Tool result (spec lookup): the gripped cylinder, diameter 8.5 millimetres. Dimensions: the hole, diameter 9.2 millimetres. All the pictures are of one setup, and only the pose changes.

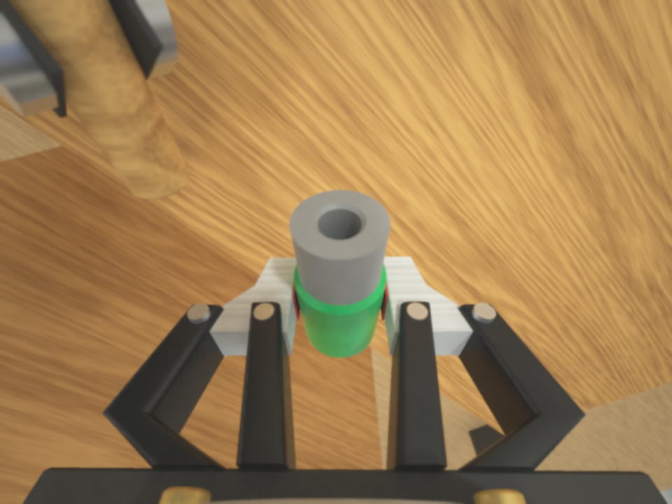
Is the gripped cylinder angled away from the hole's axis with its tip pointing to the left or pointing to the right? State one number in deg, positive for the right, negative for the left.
-1

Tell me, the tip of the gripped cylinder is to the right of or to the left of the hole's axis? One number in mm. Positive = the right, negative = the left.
-27.5

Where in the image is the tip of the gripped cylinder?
(162, 183)

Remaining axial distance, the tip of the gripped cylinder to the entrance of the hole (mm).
13.1 mm

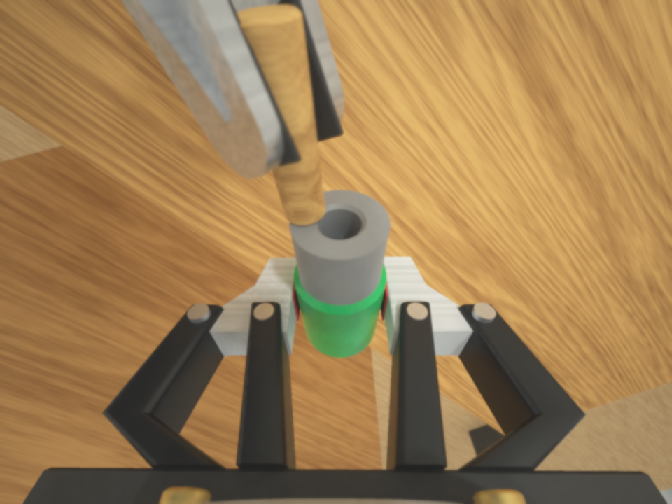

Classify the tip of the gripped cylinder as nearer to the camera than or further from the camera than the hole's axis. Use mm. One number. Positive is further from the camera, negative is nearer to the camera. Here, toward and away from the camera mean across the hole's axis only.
2.8

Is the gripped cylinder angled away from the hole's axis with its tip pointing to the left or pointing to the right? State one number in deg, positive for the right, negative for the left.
3

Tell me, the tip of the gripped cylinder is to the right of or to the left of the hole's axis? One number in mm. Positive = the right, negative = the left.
-6.9

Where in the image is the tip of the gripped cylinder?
(305, 212)

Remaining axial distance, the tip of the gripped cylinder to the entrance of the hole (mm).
0.3 mm

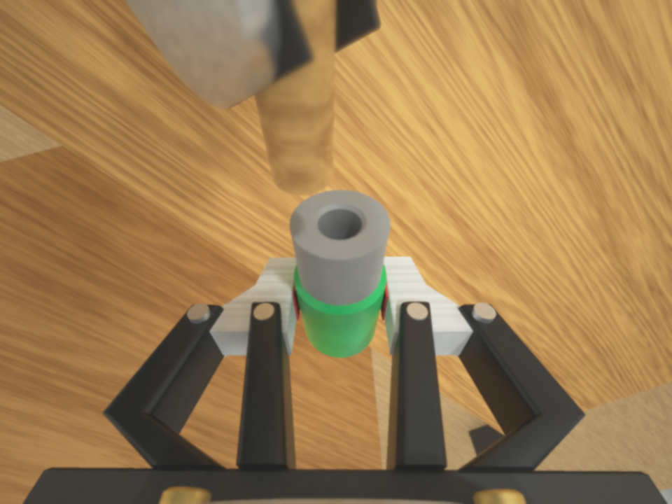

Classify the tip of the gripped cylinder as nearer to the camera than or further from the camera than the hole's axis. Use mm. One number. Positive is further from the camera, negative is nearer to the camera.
-6.9

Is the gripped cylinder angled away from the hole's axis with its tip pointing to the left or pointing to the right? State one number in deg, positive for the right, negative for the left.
-2

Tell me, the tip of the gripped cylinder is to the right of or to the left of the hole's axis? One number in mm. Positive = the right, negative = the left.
-5.7

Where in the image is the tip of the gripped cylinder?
(303, 177)

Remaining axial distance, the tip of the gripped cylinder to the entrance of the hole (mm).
15.3 mm

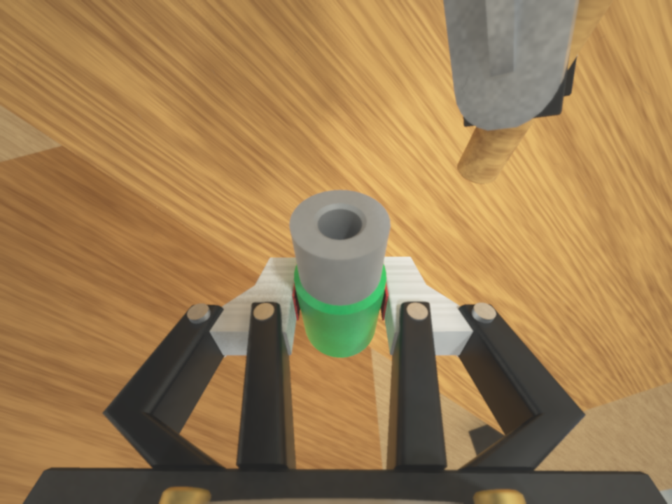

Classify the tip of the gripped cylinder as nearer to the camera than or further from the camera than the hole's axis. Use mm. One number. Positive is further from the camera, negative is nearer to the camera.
20.4

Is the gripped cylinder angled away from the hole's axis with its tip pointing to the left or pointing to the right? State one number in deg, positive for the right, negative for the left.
-5

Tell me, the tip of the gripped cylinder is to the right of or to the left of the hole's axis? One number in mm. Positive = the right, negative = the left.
24.9

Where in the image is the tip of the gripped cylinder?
(475, 173)

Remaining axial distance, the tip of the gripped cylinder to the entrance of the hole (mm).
3.0 mm

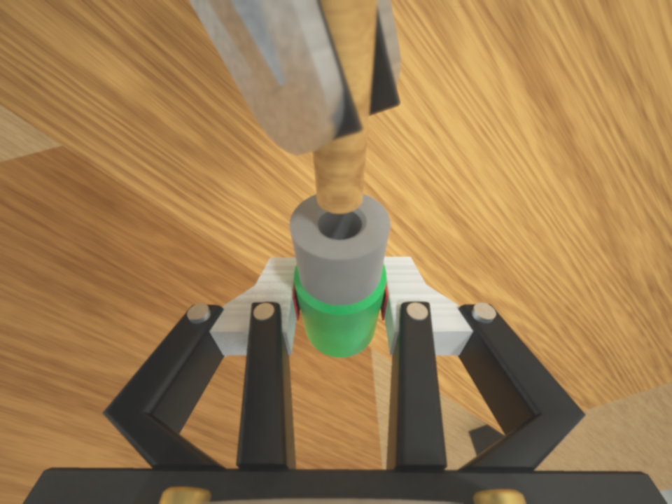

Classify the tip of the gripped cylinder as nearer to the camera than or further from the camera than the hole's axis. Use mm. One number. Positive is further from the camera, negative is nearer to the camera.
0.0

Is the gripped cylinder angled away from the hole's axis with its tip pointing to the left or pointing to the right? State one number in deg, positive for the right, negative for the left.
0

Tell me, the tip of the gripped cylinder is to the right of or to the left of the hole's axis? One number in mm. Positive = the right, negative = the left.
0.0

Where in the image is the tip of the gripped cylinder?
(339, 200)

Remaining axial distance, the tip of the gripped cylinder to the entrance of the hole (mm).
5.1 mm

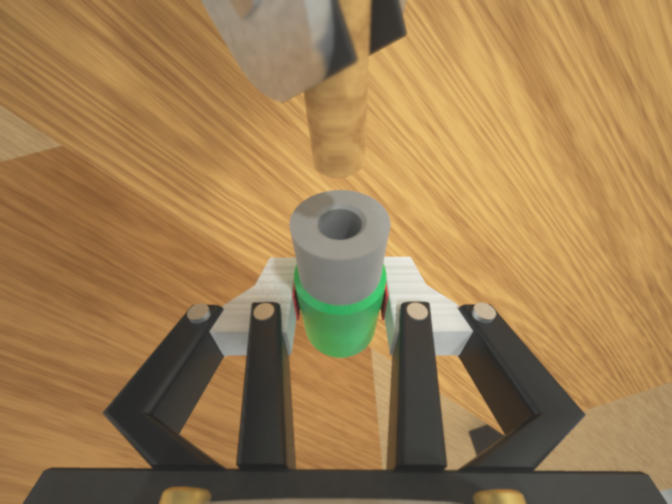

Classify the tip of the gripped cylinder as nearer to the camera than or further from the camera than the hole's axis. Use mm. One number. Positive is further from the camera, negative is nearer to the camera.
0.1

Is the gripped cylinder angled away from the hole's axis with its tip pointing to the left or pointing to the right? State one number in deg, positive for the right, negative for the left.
2

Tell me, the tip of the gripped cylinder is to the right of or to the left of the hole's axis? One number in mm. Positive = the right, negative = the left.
0.0

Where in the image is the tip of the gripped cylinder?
(339, 164)

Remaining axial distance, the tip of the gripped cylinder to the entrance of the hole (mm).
12.8 mm

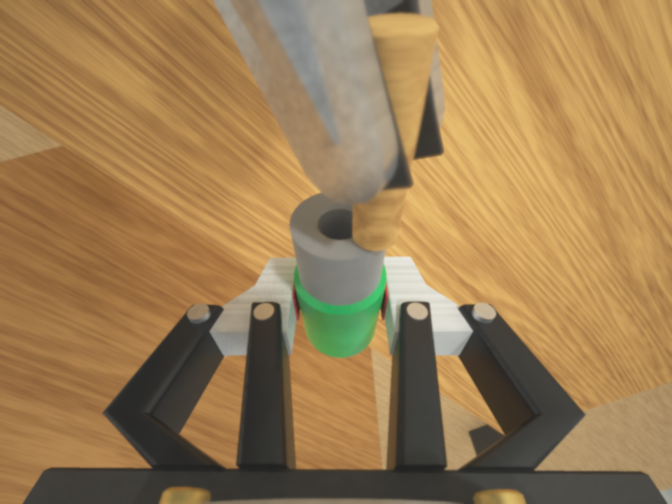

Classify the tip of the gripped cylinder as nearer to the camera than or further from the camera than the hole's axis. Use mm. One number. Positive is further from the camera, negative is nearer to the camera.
-4.0

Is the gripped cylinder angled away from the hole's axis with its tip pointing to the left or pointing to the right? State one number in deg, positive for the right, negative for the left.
1

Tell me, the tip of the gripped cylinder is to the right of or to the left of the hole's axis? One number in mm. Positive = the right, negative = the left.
7.0

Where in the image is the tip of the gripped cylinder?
(374, 236)

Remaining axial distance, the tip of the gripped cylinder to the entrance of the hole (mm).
0.2 mm

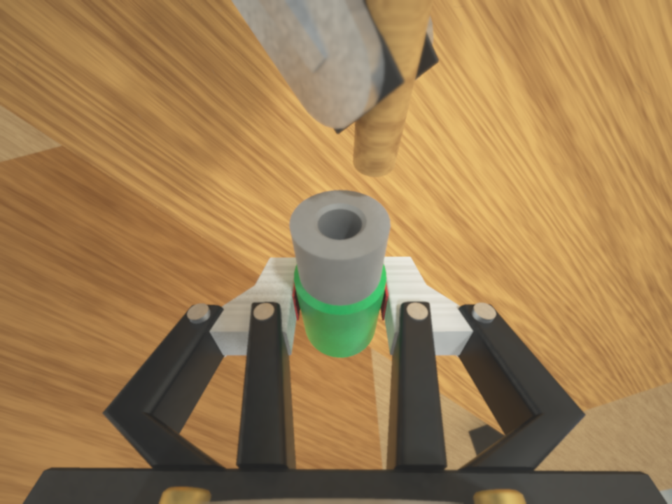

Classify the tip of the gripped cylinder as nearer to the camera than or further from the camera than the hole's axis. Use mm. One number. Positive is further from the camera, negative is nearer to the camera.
9.6

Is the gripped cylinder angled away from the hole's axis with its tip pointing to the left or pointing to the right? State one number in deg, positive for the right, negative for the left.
-1

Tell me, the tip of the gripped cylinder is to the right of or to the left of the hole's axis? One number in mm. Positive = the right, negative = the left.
6.2

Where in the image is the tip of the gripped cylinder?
(373, 163)

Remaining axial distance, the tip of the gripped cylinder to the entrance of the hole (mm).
7.2 mm
